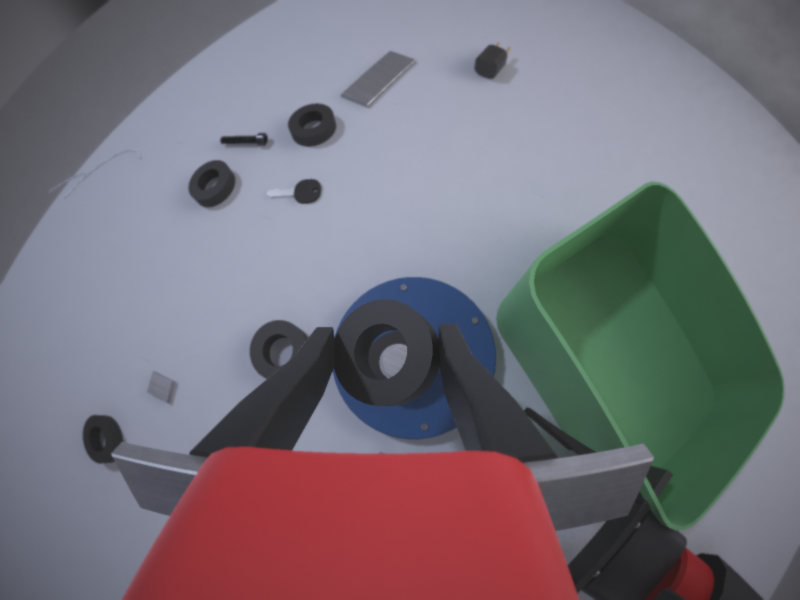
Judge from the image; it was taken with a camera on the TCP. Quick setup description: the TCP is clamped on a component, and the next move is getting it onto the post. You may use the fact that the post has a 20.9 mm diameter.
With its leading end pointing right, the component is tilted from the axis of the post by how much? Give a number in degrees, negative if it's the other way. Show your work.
Leading end at [392, 356]
10 mm back along its center line: [383, 352]
If it were straight, that would be at [390, 352]
The difference has a component of 7.4 px left
At about 2.55 px/mm, that's 7.4 / 2.55 = 2.9 mm
Its tail end leans asin(2.9 / 10) = 17° that way, so its leading end points right
Answer: 17
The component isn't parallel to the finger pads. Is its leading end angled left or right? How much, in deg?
right, 17°
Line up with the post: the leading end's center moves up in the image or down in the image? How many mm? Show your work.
Leading end at [392, 356], post at [398, 362]
Gap along the axis ≈ 50.5 mm
Pushed straight on, it lands at [397, 367]
Its miss has a component of 5.4 px down in the image
Scale that way ≈ 1.8 px/mm
Offset = 5.4 / 1.8 = 3.0 mm
Answer: up, 3.0 mm
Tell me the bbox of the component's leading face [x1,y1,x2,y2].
[348, 307, 440, 405]
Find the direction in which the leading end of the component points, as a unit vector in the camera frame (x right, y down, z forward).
[0.33, 0.26, 0.91]
